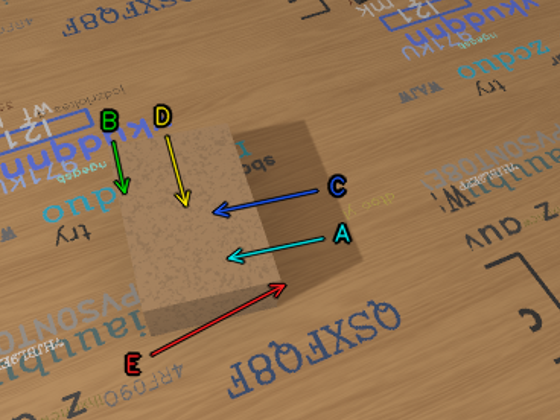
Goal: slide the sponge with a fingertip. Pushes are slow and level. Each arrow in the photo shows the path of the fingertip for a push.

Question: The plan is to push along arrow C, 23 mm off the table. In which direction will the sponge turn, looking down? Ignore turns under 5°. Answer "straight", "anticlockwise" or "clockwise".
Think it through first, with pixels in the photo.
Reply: The push goes from [316, 190] to [215, 212].
In the photo, it goes mostly left.
The center of mass is at [190, 225]. Projected to the push's height, it's at [189, 217].
The push's line passes through the center of mass.
Pushing left, through the center of mass, slides it with almost no turn.
Answer: straight
